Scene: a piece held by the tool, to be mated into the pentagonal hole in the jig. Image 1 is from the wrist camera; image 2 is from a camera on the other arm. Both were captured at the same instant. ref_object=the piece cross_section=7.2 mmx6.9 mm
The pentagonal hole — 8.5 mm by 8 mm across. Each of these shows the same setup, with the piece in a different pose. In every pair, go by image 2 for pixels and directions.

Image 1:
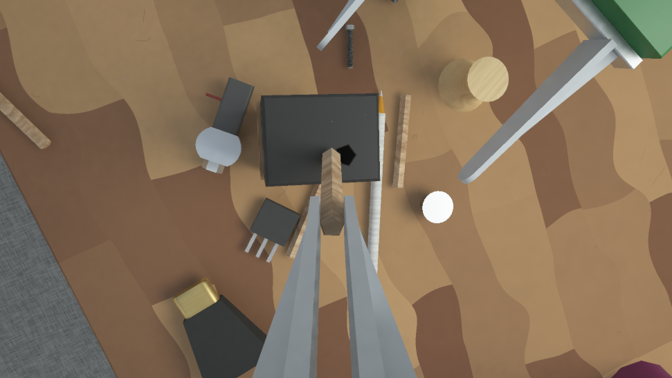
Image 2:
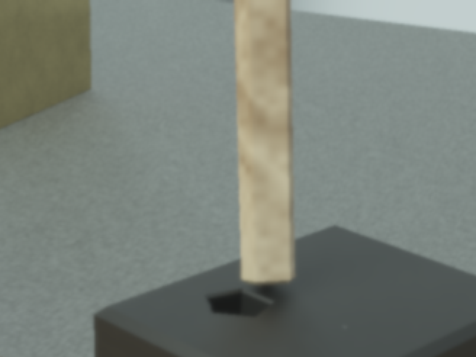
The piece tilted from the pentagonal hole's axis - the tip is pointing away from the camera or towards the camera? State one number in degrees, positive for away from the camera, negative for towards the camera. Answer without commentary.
-17.3
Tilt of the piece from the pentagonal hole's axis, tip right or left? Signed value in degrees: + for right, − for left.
5.3
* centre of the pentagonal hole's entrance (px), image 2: [237, 302]

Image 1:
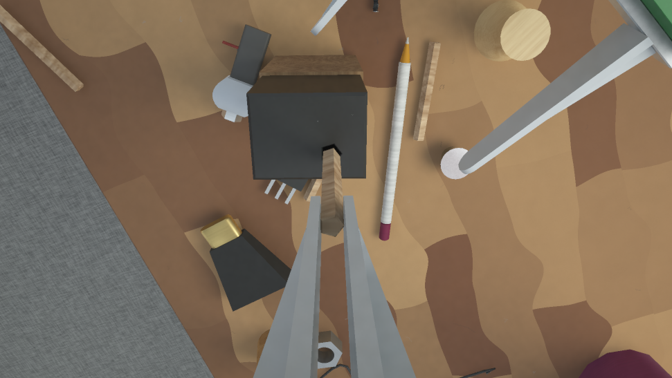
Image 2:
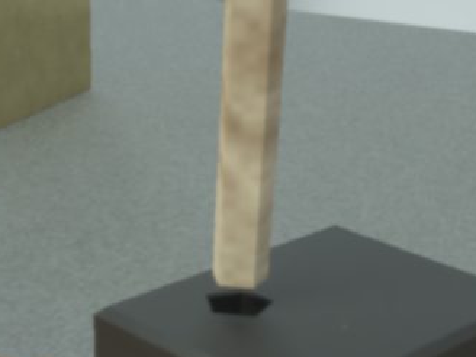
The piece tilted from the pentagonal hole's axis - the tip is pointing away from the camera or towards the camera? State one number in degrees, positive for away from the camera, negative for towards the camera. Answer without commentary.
0.0
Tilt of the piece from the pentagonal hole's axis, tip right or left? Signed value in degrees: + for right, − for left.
0.0
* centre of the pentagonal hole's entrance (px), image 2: [237, 302]

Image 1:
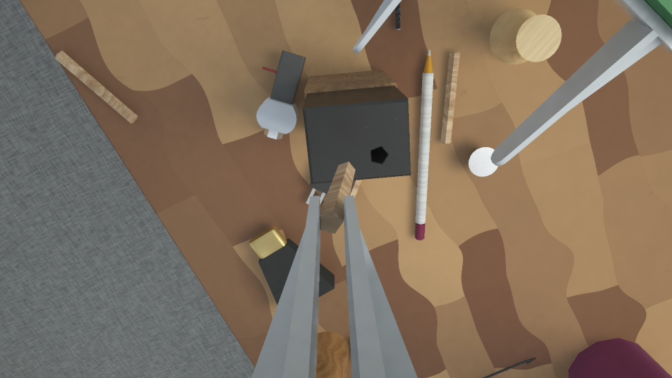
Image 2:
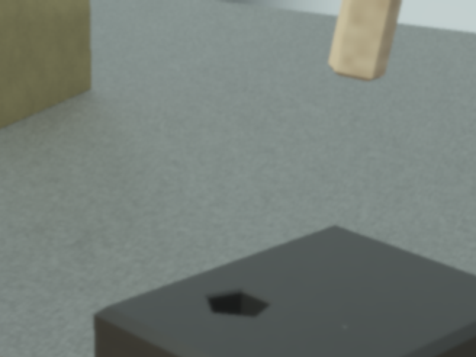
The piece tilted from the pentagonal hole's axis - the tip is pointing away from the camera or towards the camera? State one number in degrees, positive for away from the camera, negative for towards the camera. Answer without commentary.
-1.8
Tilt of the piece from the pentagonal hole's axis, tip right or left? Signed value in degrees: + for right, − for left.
-7.0
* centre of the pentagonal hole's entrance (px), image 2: [237, 302]
